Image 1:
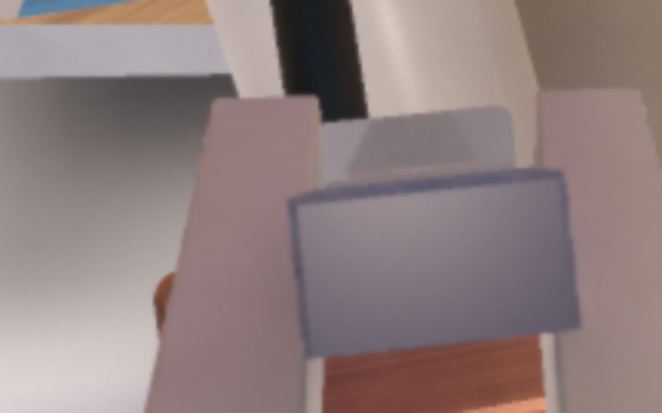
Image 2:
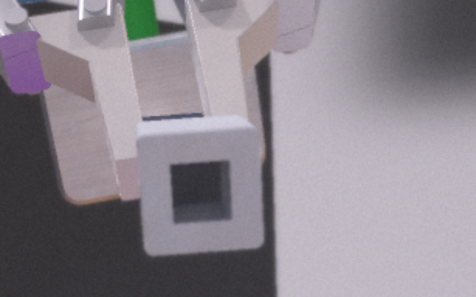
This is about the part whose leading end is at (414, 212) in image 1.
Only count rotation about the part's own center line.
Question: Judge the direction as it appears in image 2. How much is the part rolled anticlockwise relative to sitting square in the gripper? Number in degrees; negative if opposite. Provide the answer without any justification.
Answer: -5
